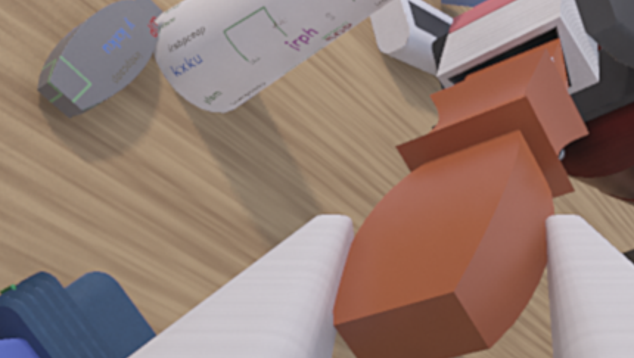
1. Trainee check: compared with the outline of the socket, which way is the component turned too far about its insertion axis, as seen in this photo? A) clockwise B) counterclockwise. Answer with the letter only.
A
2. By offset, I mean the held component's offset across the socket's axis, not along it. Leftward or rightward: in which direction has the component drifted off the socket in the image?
Rightward
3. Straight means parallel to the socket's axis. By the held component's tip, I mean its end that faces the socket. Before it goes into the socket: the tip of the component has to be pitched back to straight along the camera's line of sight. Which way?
Toward the lens
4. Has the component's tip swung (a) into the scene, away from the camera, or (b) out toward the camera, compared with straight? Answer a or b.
a
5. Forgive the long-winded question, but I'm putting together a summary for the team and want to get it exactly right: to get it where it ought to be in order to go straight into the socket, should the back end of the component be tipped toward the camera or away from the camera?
Away
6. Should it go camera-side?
No.
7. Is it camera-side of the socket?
Yes.
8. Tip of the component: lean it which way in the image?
Left
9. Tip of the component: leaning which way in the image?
Right
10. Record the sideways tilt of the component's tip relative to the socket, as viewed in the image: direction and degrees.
Right, 8°
